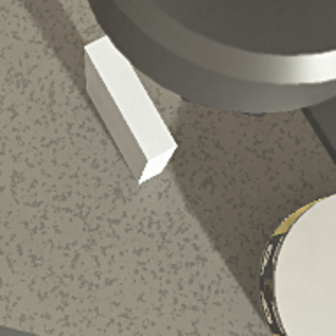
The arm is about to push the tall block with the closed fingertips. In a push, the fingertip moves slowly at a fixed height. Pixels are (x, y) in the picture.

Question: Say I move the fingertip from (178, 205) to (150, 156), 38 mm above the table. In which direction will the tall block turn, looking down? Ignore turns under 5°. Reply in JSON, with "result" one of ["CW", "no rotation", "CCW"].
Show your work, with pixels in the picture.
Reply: In the picture, it goes mostly up.
The center of mass is at (126, 114).
The push's line passes through the center of mass.
Pushing up, through the center of mass, slides it with almost no turn.
Answer: {"result": "no rotation"}
